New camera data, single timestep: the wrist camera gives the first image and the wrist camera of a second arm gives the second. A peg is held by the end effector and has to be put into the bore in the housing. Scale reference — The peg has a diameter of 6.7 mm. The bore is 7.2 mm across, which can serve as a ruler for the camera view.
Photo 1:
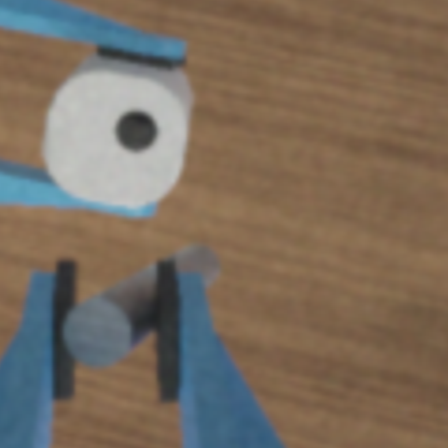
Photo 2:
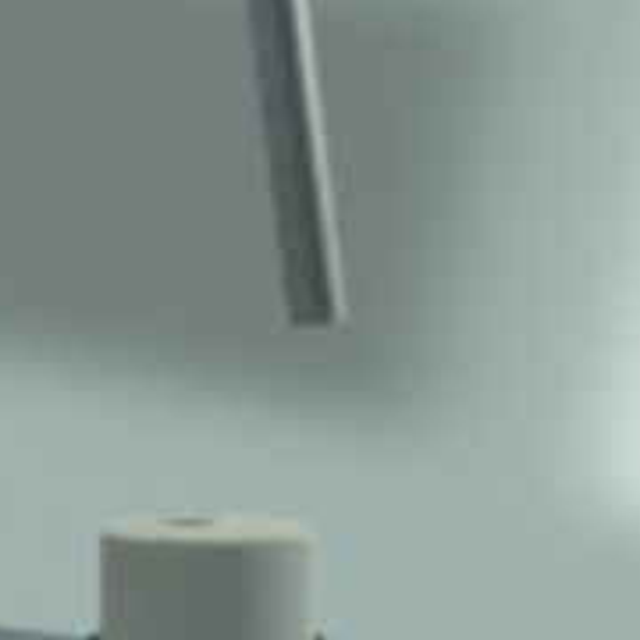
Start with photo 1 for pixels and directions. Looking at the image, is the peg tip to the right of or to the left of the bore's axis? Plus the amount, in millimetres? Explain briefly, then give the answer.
Tip at [197, 266], bore at [136, 131]
Gap along the axis ≈ 22.0 mm
Pushed straight in, it lands at [200, 231]
Its miss has a component of 66.5 px to the right
Scale that way ≈ 6.07 px/mm
Offset = 66.5 / 6.07 = 11.0 mm
Final answer: 11.0 mm right
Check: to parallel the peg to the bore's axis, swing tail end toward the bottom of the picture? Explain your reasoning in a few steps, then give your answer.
Tip at [197, 266]
50 mm back along its center line: [142, 303]
If it were straight, that would be at [190, 379]
The difference has a component of 71.2 px toward the top of the picture
At about 8.28 px/mm, that's 71.2 / 8.28 = 8.6 mm
Its tail end leans asin(8.6 / 50) = 10° that way, so its tip points toward the bottom of the picture
Final answer: yes
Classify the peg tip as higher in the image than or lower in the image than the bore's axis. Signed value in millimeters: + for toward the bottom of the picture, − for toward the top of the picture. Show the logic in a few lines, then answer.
Tip at [197, 266], bore at [136, 131]
Gap along the axis ≈ 22.0 mm
Pushed straight in, it lands at [200, 231]
Its miss has a component of 98.3 px toward the bottom of the picture
Scale that way ≈ 5.9 px/mm
Offset = 98.3 / 5.9 = 16.7 mm
Final answer: 16.7
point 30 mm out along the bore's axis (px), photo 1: [123, 165]
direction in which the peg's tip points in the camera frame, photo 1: [0.27, -0.03, 0.96]
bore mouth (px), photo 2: [187, 522]
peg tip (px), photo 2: [317, 322]
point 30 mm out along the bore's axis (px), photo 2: [187, 240]
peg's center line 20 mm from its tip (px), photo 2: [294, 144]
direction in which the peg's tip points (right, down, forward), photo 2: [0.17, 0.96, 0.23]
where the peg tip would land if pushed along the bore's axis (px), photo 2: [315, 510]
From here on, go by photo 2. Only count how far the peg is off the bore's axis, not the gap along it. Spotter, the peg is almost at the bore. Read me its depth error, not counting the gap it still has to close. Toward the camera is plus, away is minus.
-13.9 mm
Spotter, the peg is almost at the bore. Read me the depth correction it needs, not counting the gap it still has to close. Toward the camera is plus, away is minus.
+13.9 mm
